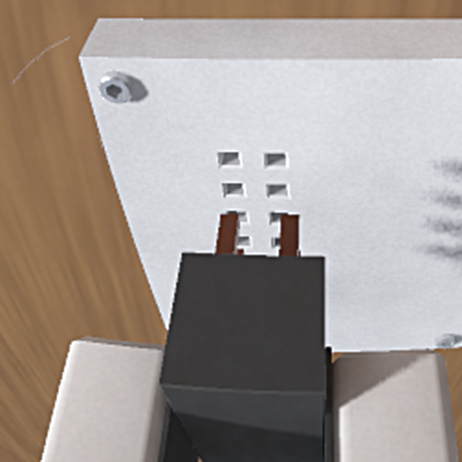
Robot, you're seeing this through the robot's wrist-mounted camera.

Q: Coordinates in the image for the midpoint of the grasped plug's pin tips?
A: (265,269)

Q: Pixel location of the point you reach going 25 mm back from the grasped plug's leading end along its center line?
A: (255,427)

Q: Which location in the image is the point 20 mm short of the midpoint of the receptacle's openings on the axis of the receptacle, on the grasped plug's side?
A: (249,296)

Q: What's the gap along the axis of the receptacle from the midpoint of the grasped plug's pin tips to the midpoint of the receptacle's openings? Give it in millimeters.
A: 22.7 mm

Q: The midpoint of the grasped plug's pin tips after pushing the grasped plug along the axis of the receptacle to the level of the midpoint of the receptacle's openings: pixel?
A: (274,160)

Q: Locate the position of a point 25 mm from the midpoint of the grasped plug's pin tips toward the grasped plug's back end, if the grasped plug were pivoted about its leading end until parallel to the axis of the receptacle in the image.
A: (255,427)

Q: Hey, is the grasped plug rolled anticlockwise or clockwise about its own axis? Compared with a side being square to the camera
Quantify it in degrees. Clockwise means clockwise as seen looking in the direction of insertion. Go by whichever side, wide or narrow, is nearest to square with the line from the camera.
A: anticlockwise, 6 deg

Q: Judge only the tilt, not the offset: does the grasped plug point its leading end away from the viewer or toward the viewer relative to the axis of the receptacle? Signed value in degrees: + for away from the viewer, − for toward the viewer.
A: 0

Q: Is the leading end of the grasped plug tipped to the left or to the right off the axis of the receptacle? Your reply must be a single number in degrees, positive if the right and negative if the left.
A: 0

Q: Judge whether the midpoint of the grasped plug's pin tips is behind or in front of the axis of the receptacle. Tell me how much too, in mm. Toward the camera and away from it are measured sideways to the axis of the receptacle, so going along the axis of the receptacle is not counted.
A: in front, 12.5 mm

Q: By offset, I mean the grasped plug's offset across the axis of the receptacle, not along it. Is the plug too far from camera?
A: No
